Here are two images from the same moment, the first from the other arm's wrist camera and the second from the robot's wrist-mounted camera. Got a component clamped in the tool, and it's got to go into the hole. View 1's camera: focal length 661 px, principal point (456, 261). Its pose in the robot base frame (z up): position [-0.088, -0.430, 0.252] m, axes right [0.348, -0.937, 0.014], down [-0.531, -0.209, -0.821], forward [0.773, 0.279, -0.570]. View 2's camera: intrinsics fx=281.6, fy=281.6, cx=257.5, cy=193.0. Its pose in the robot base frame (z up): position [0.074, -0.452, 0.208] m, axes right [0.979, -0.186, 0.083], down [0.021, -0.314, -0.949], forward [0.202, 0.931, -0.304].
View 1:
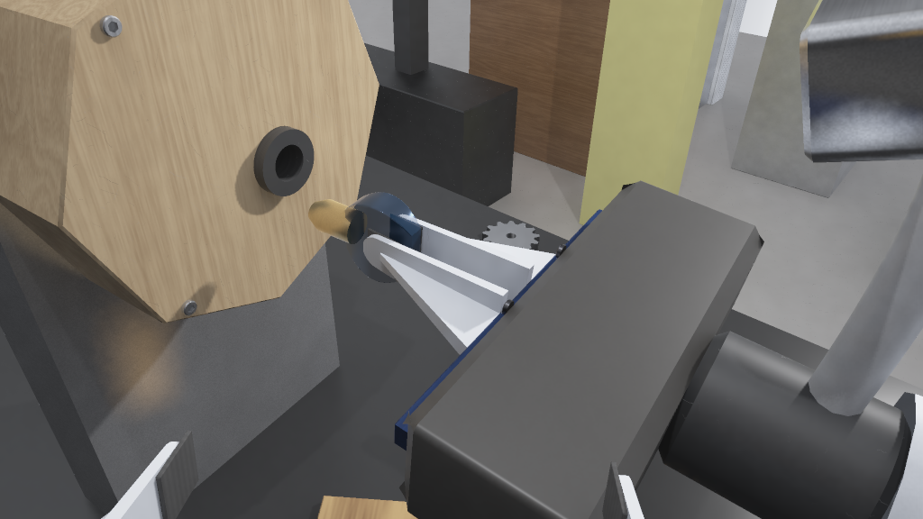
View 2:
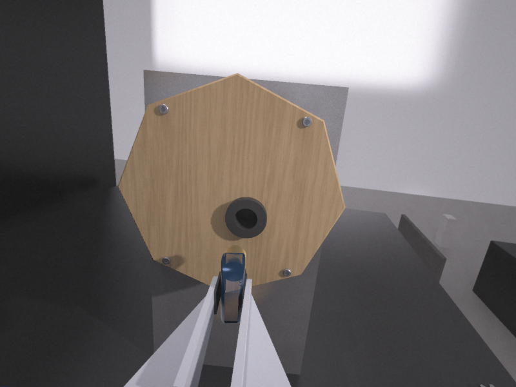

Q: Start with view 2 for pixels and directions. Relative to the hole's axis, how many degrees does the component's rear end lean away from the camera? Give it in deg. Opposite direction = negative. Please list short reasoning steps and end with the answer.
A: Leading end at (235, 250)
30 mm back along its center line: (232, 285)
If it were straight, that would be at (227, 281)
The difference has a component of 3.4 px away from the camera
At about 1.76 px/mm, that's 3.4 / 1.76 = 1.9 mm
Its rear end leans asin(1.9 / 30) = 4° that way, so its leading end points toward the camera
Answer: 4
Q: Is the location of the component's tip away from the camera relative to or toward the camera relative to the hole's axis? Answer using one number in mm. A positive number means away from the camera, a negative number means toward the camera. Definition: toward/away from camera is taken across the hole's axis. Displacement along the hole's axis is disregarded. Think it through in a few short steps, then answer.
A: View 2: leading end at (235, 250), hole at (245, 219)
View 1: leading end at (314, 210), hole at (289, 163)
Let g be the gap along the axis, d the offset away from view 2's camera, and s the offset to the right in view 2
s ≈ -1.6 mm
In view 2 it looks 19.0 mm out along the axis: 0.4 g + 0.92 d + 0.01 s = 19.0
In view 1 it looks 14.2 mm out along the axis: 0.73 g + 0.32 d + 0.6 s = 14.2
Solving: g = 14.5 mm, d = 14.4 mm
Answer: 14.4
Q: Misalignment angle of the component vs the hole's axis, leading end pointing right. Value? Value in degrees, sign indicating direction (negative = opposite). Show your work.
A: Leading end at (235, 250)
30 mm back along its center line: (232, 285)
If it were straight, that would be at (227, 281)
The difference has a component of 6.1 px right
At about 2.07 px/mm, that's 6.1 / 2.07 = 2.9 mm
Its rear end leans asin(2.9 / 30) = 6° that way, so its leading end points left
Answer: -6
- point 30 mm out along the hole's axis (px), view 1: (349, 185)
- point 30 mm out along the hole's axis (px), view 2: (240, 241)
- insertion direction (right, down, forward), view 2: [0.05, -0.30, 0.95]
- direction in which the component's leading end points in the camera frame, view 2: [-0.03, -0.38, 0.92]
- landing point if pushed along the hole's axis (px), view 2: (238, 239)
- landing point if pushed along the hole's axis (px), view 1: (287, 199)
